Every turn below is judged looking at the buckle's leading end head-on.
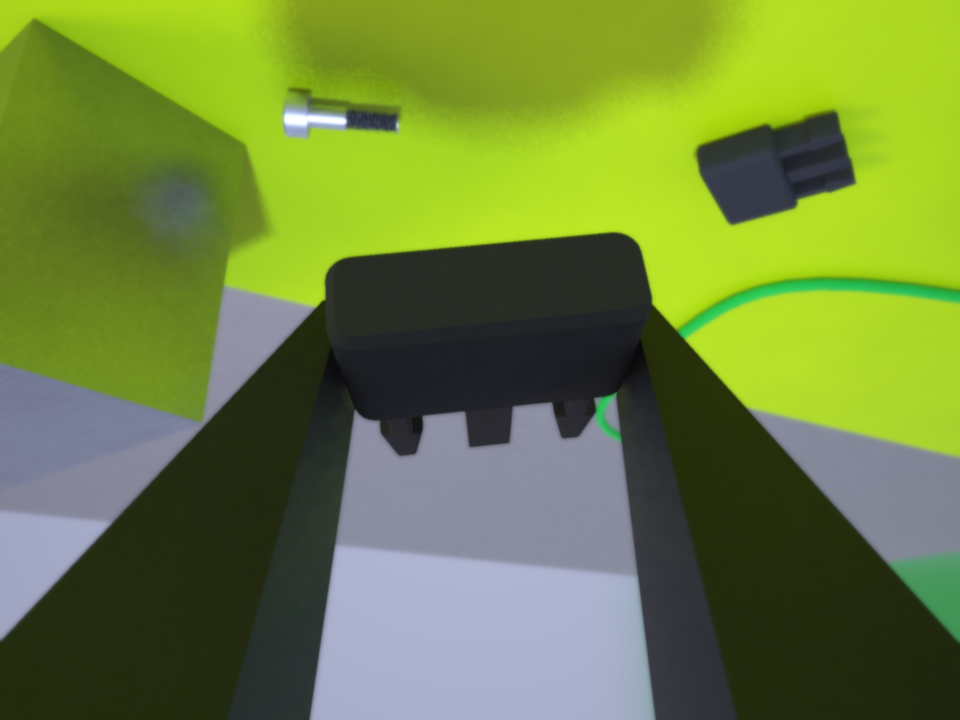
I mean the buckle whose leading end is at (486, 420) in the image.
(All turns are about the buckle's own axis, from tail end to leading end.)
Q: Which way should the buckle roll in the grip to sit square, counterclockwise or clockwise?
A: Counterclockwise

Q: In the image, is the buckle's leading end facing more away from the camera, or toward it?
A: Away

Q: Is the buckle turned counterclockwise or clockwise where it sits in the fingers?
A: Clockwise
